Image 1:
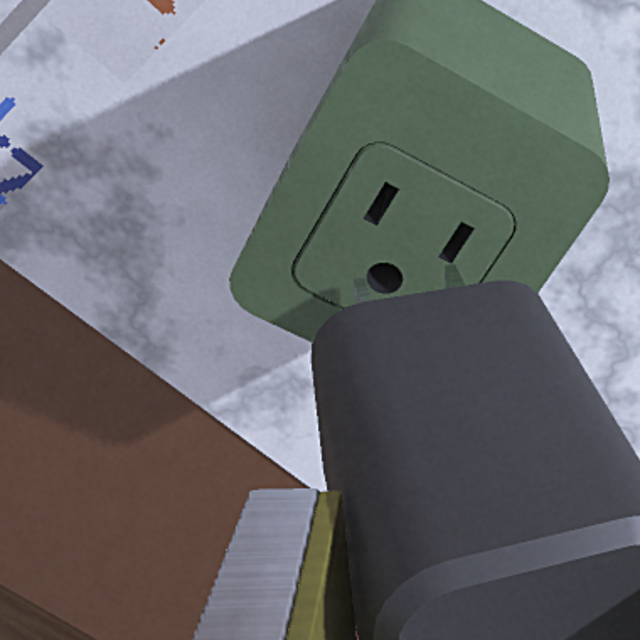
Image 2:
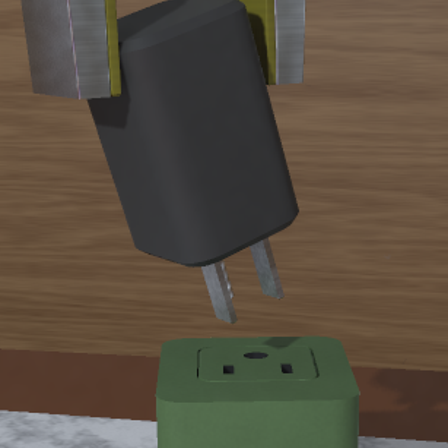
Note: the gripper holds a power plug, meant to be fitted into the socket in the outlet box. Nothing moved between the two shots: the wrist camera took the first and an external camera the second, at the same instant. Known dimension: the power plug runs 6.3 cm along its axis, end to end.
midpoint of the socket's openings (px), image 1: (402,249)
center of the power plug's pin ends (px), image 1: (407,320)
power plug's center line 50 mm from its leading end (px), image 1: (505,573)
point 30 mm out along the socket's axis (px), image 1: (377,363)
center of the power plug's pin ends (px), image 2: (238,304)
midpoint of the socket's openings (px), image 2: (256,362)
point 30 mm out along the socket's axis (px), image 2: (255,227)
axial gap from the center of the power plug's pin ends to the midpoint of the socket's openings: 12.6 mm
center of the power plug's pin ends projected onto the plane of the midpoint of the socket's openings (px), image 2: (239,359)
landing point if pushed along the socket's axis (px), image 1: (415,276)
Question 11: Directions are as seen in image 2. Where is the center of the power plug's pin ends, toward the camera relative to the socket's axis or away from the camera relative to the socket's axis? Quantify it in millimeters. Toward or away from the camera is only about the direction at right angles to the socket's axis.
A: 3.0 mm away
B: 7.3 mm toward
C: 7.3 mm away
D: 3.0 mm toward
A
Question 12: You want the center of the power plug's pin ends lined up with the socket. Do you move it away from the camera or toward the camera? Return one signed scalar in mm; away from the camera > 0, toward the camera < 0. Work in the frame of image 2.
-3.0
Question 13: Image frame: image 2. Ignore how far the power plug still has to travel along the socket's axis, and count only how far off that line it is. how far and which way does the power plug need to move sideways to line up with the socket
3.9 mm right
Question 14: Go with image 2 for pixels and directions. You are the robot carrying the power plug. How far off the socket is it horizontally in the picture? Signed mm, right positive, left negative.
-3.9 mm
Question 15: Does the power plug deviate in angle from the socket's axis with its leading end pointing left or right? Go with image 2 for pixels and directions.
right
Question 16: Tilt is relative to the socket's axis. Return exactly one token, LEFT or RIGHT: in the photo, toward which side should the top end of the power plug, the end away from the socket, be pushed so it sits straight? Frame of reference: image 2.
RIGHT
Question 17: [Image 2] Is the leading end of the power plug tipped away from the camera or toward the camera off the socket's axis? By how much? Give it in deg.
away, 9 degrees
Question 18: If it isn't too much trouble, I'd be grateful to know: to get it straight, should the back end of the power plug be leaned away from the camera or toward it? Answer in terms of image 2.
Away
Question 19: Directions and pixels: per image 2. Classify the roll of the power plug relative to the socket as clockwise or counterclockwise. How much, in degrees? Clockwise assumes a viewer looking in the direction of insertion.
counterclockwise, 31 degrees
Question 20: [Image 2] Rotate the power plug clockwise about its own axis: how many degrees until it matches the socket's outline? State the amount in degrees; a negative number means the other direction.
+31
